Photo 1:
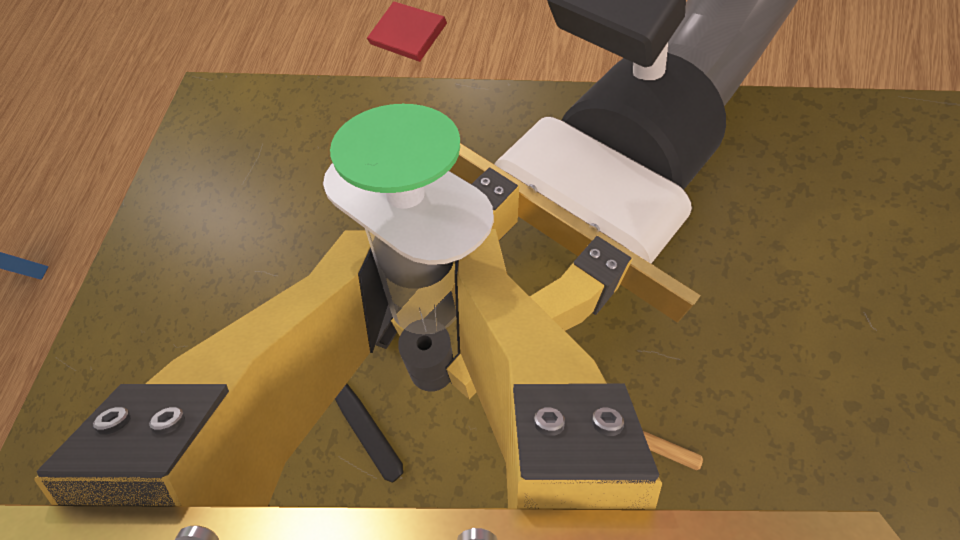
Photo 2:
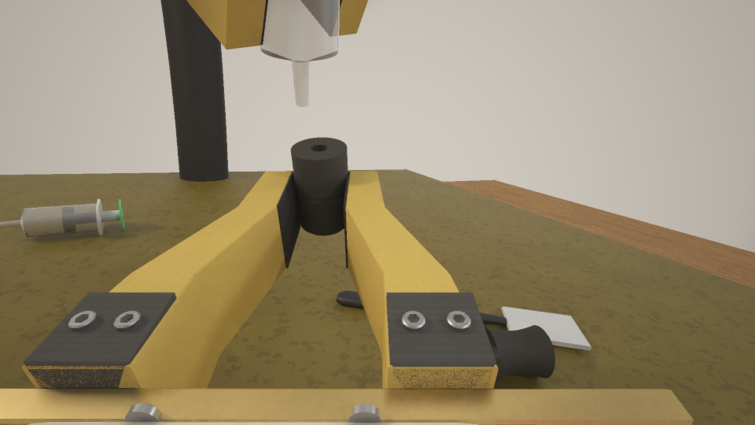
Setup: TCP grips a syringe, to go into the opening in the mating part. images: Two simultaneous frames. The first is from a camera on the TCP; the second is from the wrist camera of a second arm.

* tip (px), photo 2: [302, 104]
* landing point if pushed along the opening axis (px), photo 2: [307, 150]

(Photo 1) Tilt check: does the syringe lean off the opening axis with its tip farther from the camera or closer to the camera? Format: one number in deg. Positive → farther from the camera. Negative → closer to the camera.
-6

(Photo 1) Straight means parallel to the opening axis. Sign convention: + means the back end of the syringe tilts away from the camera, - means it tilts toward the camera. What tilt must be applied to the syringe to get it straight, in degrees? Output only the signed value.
-6
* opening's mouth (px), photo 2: [319, 148]
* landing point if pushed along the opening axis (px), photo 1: [435, 345]
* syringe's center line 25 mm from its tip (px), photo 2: [298, 16]
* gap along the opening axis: 16 mm

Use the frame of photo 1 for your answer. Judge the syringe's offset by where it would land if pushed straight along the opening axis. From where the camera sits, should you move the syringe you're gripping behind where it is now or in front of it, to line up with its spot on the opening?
Behind
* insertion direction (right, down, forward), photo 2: [0.00, 0.84, 0.55]
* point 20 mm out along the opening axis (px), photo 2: [314, 88]
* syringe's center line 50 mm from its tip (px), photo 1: [412, 231]
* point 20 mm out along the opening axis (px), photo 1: [417, 320]
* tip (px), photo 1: [431, 328]

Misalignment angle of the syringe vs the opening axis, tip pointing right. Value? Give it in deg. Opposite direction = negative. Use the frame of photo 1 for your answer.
-2

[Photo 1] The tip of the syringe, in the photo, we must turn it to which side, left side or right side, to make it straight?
right
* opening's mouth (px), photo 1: [424, 342]

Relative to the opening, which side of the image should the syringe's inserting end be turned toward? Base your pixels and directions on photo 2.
Right

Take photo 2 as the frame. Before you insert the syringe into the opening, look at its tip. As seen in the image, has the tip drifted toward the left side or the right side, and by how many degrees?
The left side, 3 degrees
